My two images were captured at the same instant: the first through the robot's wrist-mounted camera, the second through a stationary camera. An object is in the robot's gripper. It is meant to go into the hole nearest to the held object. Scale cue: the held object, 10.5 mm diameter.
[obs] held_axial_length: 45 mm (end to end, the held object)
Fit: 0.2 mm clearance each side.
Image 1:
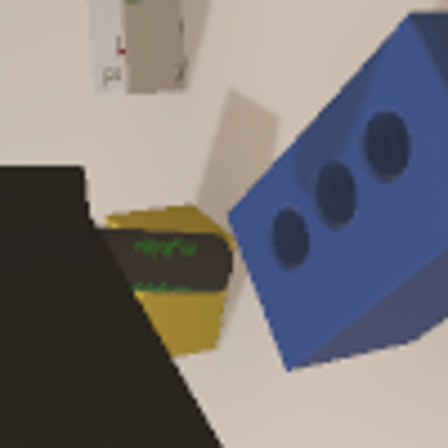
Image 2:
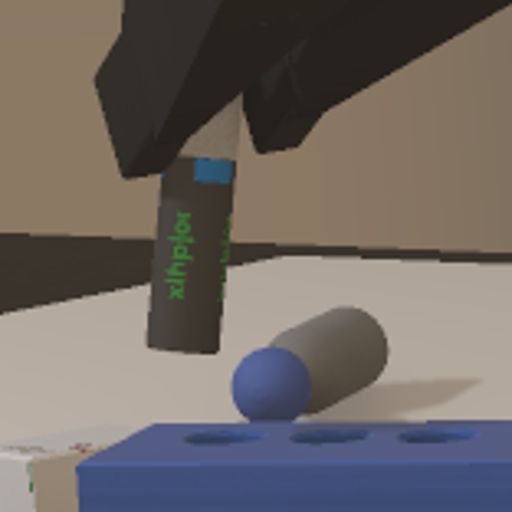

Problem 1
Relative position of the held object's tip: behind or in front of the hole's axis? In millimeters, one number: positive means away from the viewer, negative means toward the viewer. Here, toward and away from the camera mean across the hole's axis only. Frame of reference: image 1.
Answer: 5

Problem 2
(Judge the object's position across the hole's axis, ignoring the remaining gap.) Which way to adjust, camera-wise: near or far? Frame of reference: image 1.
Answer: Near.

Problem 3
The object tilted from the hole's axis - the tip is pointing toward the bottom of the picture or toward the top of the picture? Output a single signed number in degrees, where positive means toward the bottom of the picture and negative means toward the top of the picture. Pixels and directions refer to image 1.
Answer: 9.2

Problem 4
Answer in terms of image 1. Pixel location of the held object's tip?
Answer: (216, 264)

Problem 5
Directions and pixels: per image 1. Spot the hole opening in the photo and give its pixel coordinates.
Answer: (287, 237)

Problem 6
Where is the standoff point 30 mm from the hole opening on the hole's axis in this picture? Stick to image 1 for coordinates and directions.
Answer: (140, 259)

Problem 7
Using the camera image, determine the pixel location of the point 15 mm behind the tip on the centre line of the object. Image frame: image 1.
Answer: (144, 260)

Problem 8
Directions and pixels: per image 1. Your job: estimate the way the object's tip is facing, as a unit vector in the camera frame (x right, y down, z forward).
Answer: [0.89, 0.08, 0.46]

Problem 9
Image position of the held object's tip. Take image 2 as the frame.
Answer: (181, 351)

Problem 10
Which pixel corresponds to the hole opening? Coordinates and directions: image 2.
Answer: (224, 437)

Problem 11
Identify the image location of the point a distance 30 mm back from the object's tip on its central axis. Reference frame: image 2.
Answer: (201, 141)

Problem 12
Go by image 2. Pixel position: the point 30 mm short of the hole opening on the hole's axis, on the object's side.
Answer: (211, 228)

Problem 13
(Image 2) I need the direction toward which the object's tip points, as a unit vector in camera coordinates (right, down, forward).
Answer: [-0.10, 0.99, 0.11]

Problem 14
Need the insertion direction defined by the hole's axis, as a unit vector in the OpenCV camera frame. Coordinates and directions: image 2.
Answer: [0.05, 0.98, 0.20]

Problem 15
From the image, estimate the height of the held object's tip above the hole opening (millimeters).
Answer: 13 mm

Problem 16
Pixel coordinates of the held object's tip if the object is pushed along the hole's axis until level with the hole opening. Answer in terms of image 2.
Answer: (187, 438)

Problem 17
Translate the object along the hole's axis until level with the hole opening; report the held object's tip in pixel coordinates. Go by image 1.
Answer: (275, 255)
